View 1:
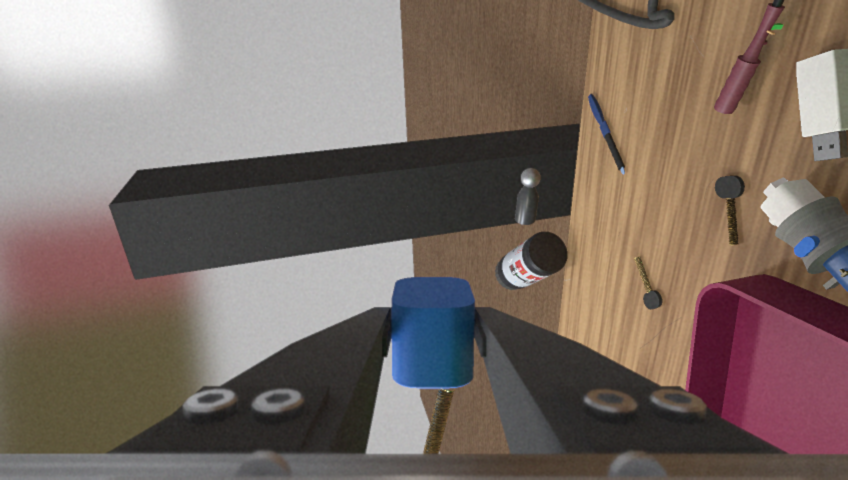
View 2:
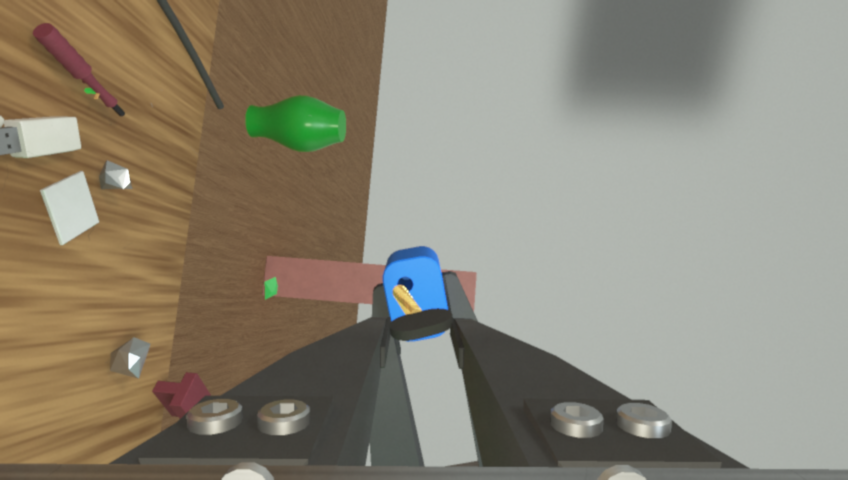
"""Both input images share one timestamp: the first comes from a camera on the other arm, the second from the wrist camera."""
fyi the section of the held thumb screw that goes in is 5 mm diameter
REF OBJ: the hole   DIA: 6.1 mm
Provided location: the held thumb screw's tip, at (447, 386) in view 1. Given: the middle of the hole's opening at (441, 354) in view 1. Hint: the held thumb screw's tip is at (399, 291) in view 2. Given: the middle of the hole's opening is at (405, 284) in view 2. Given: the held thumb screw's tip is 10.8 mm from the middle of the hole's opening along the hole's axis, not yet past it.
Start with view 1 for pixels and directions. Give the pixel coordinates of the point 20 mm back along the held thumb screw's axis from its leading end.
(432, 446)
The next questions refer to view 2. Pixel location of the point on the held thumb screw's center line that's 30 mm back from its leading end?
(418, 319)
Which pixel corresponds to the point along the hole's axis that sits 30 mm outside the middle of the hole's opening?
(402, 309)
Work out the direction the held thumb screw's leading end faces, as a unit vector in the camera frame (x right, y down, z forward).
[-0.24, -0.18, 0.95]
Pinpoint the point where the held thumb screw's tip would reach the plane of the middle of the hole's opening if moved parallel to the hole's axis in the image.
(400, 283)
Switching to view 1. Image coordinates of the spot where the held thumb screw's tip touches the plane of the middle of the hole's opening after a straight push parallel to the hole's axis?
(447, 353)
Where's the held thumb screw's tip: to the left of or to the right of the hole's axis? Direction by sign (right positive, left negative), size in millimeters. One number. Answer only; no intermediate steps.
1.7
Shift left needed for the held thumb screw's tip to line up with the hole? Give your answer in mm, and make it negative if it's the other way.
1.7
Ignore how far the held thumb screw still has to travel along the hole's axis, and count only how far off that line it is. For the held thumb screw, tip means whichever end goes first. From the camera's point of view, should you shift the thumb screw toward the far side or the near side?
The near side
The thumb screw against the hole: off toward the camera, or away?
away
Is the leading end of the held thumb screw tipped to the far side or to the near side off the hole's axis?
far side
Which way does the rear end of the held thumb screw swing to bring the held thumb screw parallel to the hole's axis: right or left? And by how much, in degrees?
right, 13°
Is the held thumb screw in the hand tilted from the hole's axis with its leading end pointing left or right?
right
